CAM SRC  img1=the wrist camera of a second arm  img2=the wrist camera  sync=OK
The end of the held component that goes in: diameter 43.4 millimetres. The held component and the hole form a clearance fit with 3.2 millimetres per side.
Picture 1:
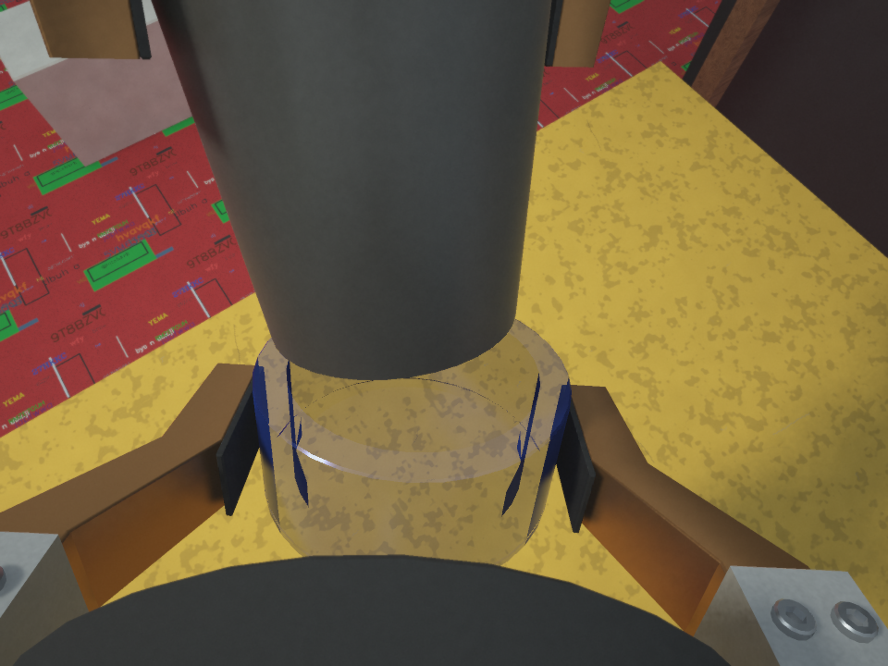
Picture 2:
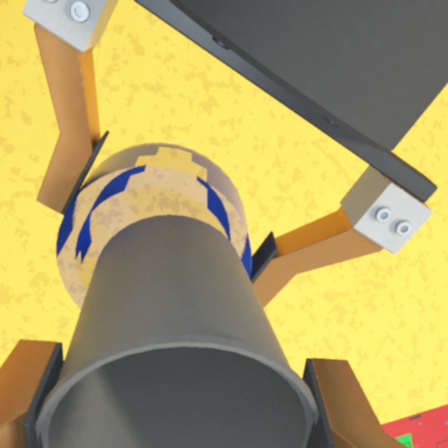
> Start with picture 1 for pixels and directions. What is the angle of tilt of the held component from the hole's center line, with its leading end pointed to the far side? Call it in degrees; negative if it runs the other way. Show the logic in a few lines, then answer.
Leading end at (394, 311)
30 mm back along its center line: (375, 139)
If it were straight, that would be at (401, 141)
The difference has a component of 2.0 px to the far side
At about 1.63 px/mm, that's 2.0 / 1.63 = 1.2 mm
Its back end leans asin(1.2 / 30) = 2° that way, so its leading end points to the near side
Answer: -2
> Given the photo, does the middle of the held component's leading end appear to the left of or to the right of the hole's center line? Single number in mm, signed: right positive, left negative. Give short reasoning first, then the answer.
Leading end at (394, 311), hole at (415, 364)
Gap along the axis ≈ 14.0 mm
Pushed straight in, it lands at (392, 374)
Its miss has a component of 22.7 px left
Scale that way ≈ 5.11 px/mm
Offset = 22.7 / 5.11 = 4.4 mm
Answer: -4.4
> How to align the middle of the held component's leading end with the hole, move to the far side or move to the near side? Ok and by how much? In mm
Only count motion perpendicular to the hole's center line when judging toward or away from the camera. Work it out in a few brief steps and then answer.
Picture 1: leading end at (394, 311), hole at (415, 364)
Picture 2: leading end at (169, 281), hole at (154, 263)
Let g be the gap along the axis, d the offset away from picture 1's camera, and s the offset to the right in picture 1
s ≈ -4.4 mm
In picture 1 it looks 9.2 mm out along the axis: 0.82 g + 0.57 d + 0.01 s = 9.2
In picture 2 it looks 4.2 mm out along the axis: 0.45 g + 0.85 d - 0.28 s = 4.2
Solving: g = 14.0 mm, d = -3.9 mm
Answer: Far side, 3.9 mm
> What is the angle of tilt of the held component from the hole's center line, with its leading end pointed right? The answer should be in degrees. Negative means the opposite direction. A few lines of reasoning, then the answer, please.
Leading end at (394, 311)
30 mm back along its center line: (375, 139)
If it were straight, that would be at (401, 141)
The difference has a component of 26.4 px left
At about 6.56 px/mm, that's 26.4 / 6.56 = 4.0 mm
Its back end leans asin(4.0 / 30) = 8° that way, so its leading end points right
Answer: +8
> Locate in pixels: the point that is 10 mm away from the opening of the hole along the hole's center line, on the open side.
(418, 321)
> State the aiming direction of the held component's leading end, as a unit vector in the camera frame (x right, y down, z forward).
[0.06, 0.87, 0.49]
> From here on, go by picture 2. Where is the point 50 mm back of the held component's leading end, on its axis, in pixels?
(177, 408)
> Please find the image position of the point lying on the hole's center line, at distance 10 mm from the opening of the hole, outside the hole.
(151, 278)
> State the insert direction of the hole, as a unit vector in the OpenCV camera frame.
[0.01, -0.52, 0.86]
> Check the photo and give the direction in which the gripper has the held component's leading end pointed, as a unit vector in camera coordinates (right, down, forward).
[-0.08, -0.60, 0.79]
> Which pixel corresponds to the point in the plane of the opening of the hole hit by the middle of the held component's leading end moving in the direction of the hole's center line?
(172, 260)
